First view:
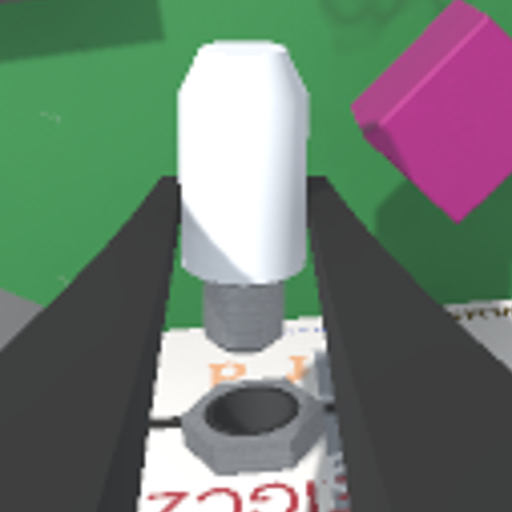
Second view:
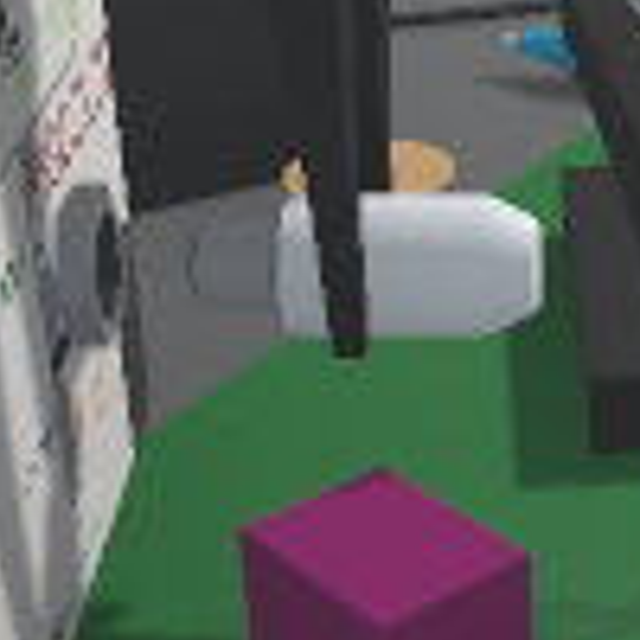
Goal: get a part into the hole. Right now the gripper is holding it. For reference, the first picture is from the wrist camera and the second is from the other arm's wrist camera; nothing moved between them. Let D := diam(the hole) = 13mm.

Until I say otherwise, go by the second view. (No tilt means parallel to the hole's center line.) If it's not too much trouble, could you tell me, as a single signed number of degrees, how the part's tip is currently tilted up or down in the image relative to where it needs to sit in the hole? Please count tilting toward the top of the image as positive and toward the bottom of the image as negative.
+2°

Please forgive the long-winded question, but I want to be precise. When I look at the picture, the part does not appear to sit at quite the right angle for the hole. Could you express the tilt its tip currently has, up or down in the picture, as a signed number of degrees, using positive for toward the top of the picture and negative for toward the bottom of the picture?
+2°

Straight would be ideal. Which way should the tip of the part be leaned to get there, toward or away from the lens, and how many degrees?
Toward the lens, 5°
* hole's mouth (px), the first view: [251, 410]
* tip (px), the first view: [243, 341]
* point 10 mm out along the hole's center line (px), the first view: [245, 355]
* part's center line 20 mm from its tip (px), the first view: [243, 224]
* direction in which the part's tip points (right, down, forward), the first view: [0.00, 0.96, 0.28]
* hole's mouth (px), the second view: [108, 265]
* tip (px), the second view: [195, 264]
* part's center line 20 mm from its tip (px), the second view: [335, 265]
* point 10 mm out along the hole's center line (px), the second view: [177, 264]
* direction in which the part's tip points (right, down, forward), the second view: [-0.98, 0.03, 0.20]
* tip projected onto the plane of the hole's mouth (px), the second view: [108, 265]
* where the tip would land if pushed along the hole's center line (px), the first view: [251, 410]
